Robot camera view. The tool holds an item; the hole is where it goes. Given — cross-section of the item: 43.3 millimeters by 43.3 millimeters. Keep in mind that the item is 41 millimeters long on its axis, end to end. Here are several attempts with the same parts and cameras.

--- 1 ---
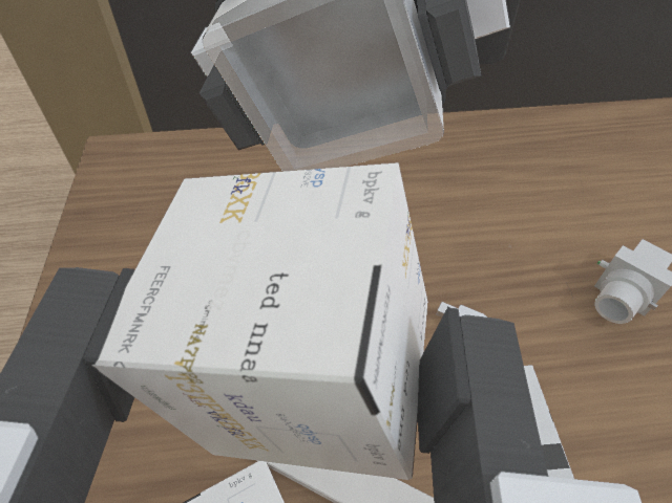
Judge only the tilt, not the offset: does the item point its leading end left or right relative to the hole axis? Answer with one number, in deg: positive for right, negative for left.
4.5
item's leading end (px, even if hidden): [316, 243]
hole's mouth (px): [329, 91]
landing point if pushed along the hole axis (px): [340, 97]
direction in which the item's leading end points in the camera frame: [0.18, -0.78, 0.60]

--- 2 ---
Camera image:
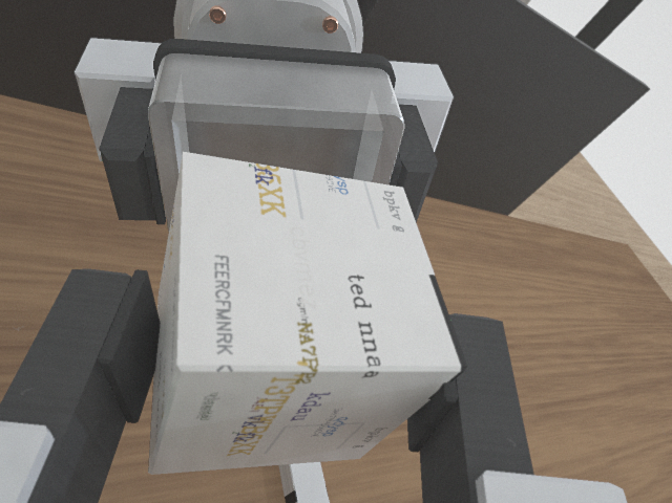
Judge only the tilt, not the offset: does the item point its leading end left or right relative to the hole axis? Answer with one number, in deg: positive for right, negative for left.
-4.1
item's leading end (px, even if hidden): [272, 241]
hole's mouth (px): [277, 203]
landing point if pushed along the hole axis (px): [271, 184]
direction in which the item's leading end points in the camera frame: [-0.17, -0.78, 0.60]

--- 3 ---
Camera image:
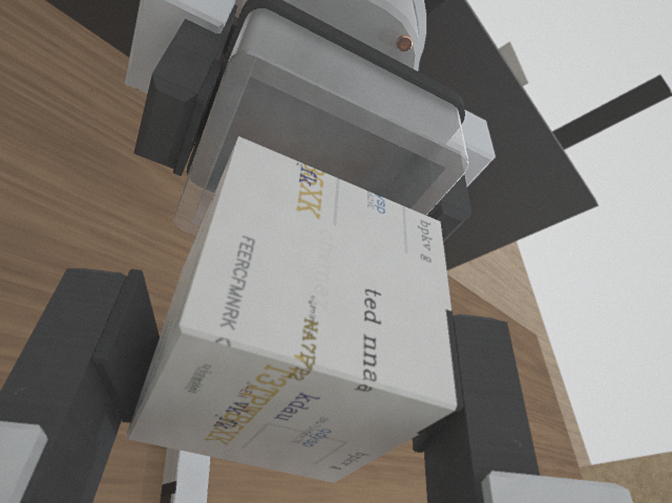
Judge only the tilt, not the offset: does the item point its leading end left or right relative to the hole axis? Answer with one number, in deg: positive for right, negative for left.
-0.1
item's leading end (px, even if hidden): [301, 245]
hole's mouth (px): [309, 197]
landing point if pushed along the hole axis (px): [307, 199]
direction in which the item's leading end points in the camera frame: [0.05, -0.75, 0.66]

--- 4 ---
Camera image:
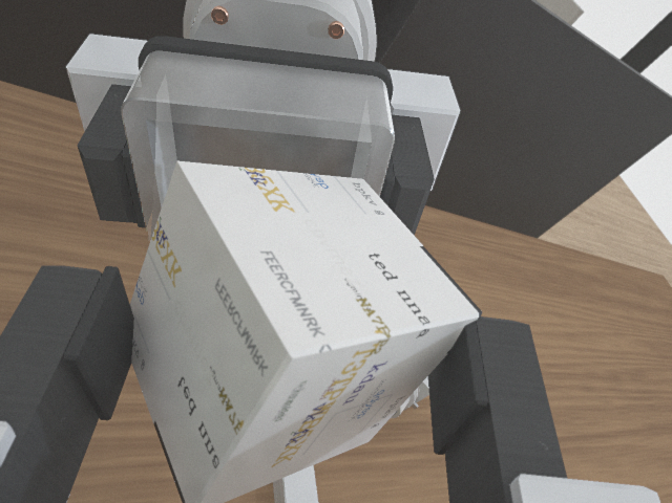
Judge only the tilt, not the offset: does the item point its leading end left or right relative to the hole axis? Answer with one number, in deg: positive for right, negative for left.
-29.8
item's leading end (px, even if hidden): [244, 251]
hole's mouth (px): [259, 212]
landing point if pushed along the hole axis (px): [251, 204]
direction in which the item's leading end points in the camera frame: [-0.51, -0.68, 0.53]

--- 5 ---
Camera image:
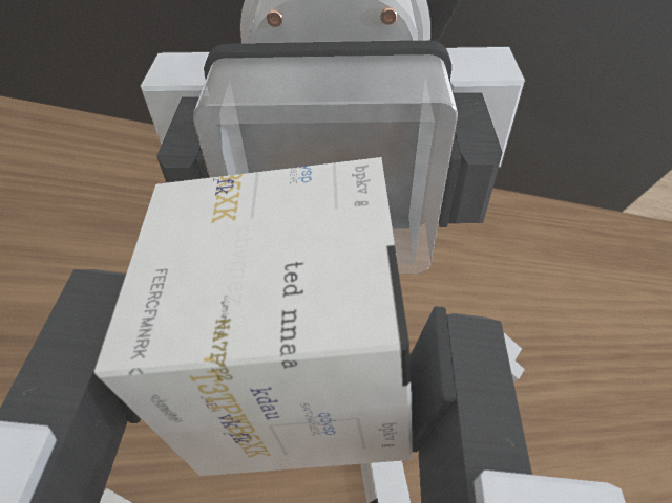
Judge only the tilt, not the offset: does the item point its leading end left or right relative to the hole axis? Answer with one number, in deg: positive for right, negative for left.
-2.7
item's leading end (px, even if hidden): [289, 245]
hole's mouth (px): [328, 203]
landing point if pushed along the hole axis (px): [294, 196]
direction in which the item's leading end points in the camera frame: [-0.03, -0.74, 0.67]

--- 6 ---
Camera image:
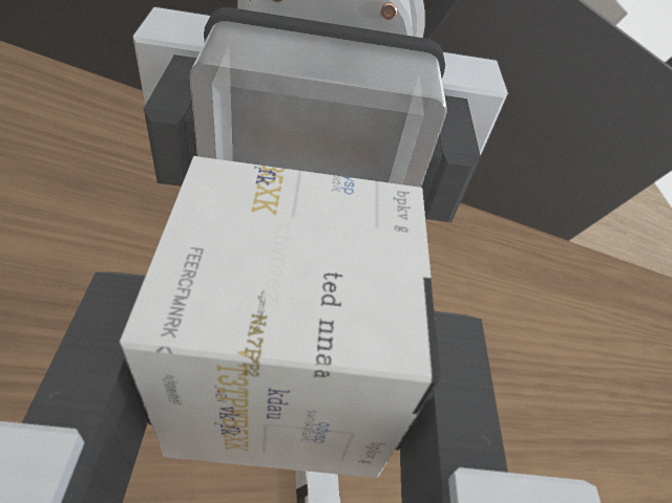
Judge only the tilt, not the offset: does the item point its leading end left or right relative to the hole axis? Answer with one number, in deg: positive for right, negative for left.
0.0
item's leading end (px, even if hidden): [300, 245]
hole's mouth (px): [309, 181]
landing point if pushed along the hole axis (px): [309, 181]
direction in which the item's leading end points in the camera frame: [0.05, -0.75, 0.66]

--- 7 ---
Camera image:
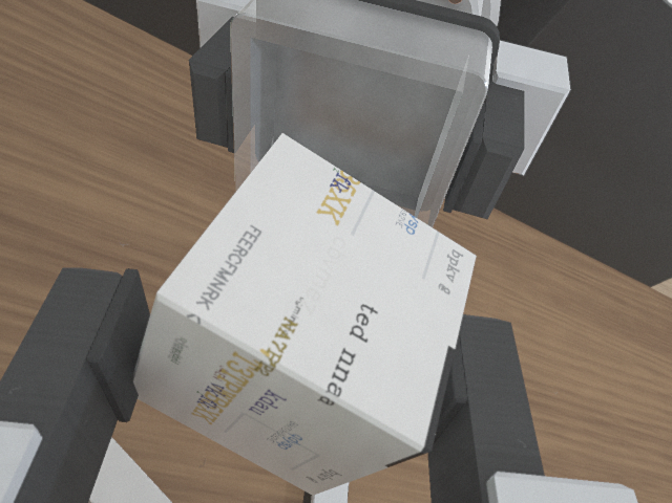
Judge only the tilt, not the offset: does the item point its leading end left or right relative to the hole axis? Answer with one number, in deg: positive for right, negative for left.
5.3
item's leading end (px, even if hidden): [335, 252]
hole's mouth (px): [339, 152]
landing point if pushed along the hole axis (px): [361, 181]
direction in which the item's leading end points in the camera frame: [0.34, -0.68, 0.65]

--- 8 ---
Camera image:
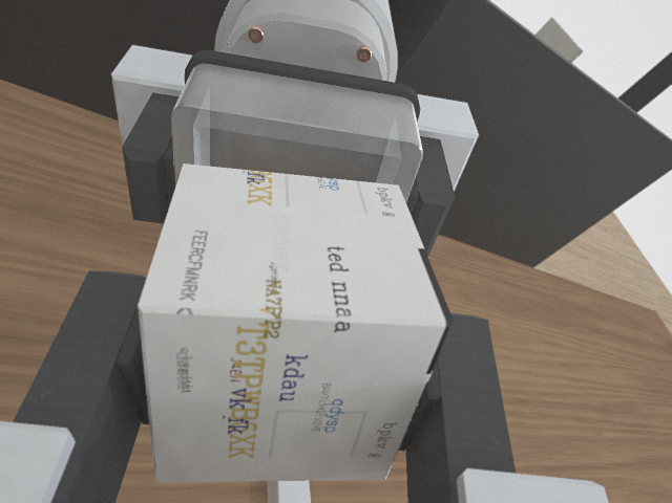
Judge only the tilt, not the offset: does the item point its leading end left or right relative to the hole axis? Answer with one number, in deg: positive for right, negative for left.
-5.0
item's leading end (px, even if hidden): [284, 257]
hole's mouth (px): [288, 219]
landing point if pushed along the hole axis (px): [289, 211]
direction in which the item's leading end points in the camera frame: [-0.10, -0.60, 0.79]
